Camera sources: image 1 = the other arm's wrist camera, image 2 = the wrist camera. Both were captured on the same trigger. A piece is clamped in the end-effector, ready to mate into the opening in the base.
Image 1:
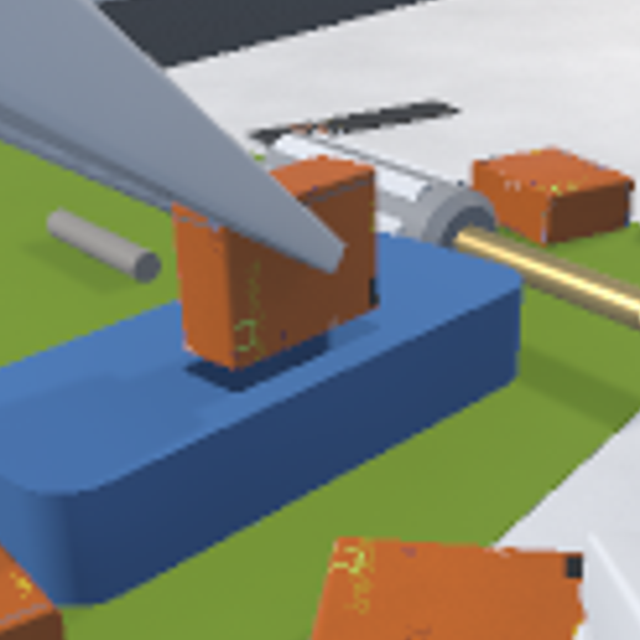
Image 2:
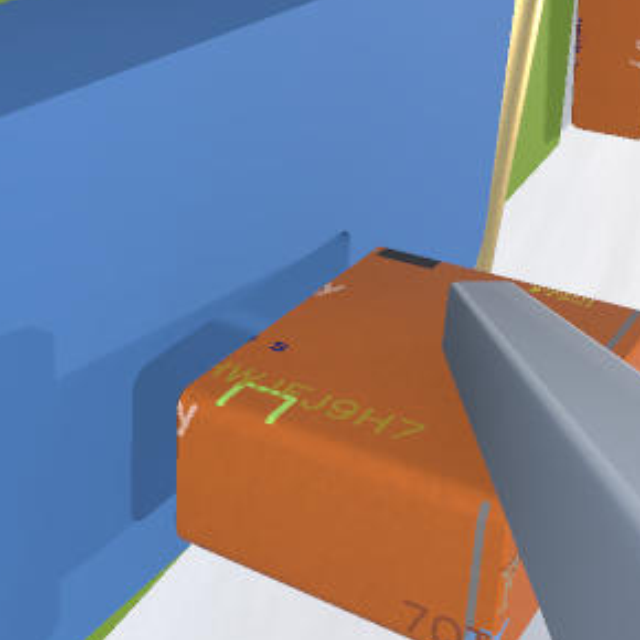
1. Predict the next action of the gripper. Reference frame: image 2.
It's lined up and straight, so slide it straight in.
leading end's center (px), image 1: x=284, y=328
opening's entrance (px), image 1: x=284, y=347
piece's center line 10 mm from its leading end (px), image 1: x=281, y=275
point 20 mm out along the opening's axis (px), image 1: x=280, y=242
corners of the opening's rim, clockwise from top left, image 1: x=179, y=368, x=326, y=306, x=384, y=326, x=236, y=394
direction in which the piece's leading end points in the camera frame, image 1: [0.06, 0.89, 0.45]
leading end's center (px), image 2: x=288, y=378
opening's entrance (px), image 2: x=251, y=363
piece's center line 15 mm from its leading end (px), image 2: x=446, y=430
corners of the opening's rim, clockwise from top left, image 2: x=132, y=372, x=351, y=225, x=340, y=356, x=131, y=529
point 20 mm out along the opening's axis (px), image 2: x=459, y=437
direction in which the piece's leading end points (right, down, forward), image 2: [-0.79, -0.22, 0.57]
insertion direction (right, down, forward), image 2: [-0.79, -0.24, 0.56]
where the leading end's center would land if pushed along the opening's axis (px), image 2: x=251, y=365
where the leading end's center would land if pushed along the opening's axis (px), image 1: x=285, y=347

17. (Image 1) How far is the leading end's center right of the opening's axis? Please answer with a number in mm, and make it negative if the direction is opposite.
0.2
